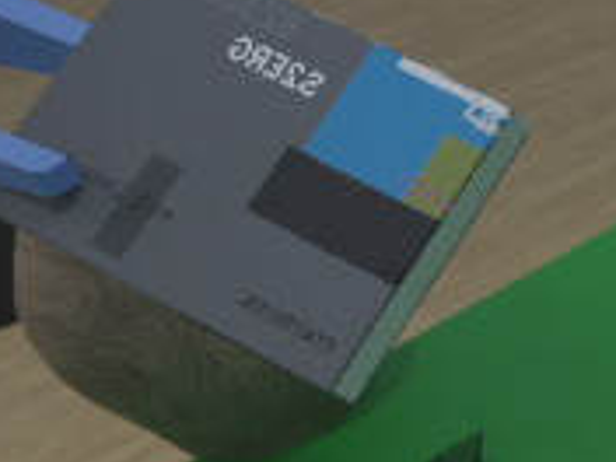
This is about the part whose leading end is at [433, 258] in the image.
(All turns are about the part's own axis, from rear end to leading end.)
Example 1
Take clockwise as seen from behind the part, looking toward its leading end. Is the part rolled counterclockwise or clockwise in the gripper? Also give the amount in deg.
clockwise, 27.6°

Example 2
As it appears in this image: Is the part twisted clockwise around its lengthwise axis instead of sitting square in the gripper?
no

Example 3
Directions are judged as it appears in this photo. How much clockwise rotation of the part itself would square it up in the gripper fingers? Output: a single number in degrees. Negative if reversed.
27.6

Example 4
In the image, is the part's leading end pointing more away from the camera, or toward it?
toward
